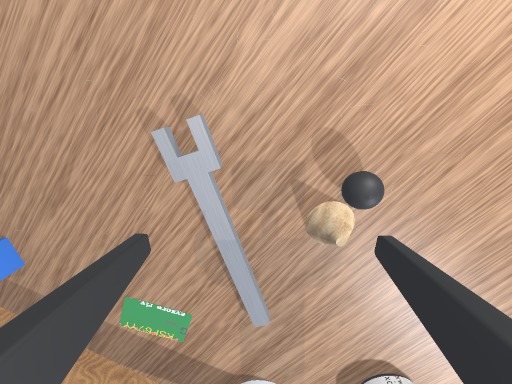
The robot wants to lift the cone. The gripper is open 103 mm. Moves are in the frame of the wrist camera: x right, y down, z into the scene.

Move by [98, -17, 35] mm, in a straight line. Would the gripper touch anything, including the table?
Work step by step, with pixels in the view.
Path of the gripper's tip: [261, 243] to [417, 201]
Height above the table: 112 mm to 71 mm
Nothing is in the way.
Answer: No
